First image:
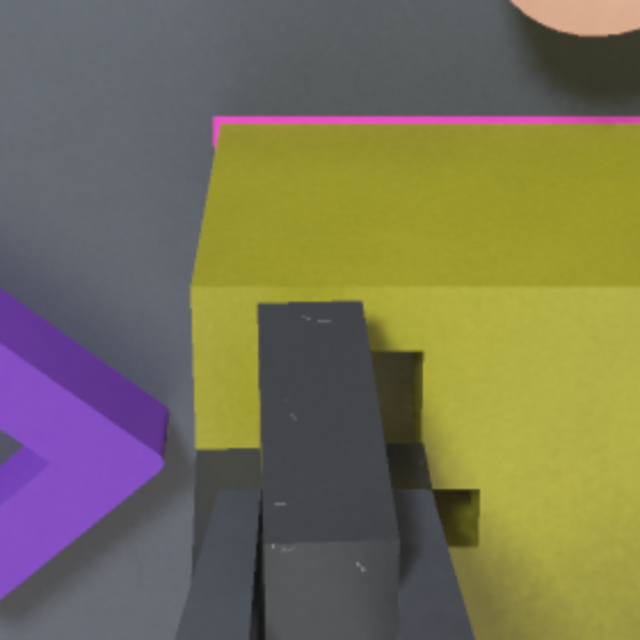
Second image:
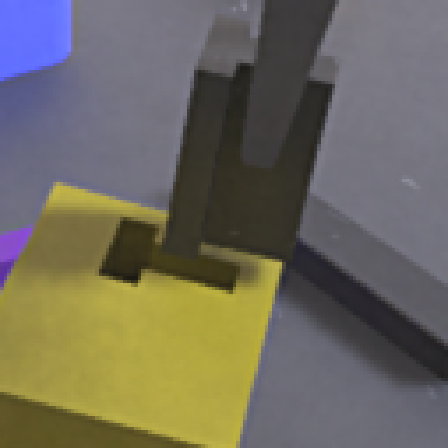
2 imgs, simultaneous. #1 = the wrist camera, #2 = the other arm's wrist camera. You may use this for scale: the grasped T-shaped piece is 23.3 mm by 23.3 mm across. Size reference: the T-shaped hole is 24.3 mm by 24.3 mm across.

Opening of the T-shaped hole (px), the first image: (368, 451)
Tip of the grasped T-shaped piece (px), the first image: (310, 402)
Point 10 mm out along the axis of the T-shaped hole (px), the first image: (370, 507)
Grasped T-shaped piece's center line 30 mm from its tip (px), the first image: (326, 604)
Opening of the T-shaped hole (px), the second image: (173, 262)
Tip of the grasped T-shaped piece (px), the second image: (232, 235)
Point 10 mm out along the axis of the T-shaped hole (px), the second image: (185, 215)
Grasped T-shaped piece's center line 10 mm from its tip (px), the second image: (242, 189)
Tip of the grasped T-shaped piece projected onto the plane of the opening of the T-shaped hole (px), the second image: (226, 260)
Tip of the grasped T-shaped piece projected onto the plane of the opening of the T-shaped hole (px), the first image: (310, 376)
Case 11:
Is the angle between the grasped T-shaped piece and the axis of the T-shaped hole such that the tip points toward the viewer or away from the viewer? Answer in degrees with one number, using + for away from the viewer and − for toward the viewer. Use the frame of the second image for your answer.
3
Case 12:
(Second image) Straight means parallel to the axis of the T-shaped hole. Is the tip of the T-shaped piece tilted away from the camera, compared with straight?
Yes
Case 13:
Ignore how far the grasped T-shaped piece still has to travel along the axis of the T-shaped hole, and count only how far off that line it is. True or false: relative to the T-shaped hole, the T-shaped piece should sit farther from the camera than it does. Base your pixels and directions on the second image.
False
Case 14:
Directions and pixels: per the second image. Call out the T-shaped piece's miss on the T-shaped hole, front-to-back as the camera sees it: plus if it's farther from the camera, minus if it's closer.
+5.8 mm
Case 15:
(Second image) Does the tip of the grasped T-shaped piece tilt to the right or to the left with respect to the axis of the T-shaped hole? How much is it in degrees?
Right, 2 degrees
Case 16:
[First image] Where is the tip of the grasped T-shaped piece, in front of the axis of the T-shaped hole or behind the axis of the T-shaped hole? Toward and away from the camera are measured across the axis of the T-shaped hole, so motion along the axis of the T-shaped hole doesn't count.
In front
